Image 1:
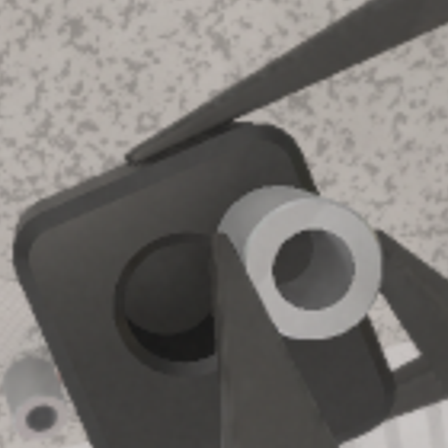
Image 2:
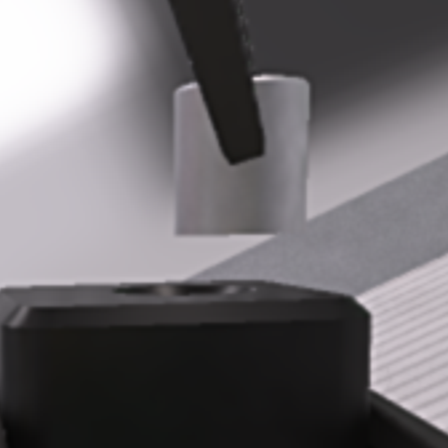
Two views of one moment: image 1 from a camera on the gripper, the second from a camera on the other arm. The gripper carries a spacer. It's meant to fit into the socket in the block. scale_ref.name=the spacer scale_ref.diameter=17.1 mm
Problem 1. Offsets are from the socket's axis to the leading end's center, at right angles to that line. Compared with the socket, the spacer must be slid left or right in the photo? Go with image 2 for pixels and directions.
Left

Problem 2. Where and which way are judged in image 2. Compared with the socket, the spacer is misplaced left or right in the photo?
Right

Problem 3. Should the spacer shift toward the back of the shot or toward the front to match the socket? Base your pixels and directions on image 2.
Toward the back
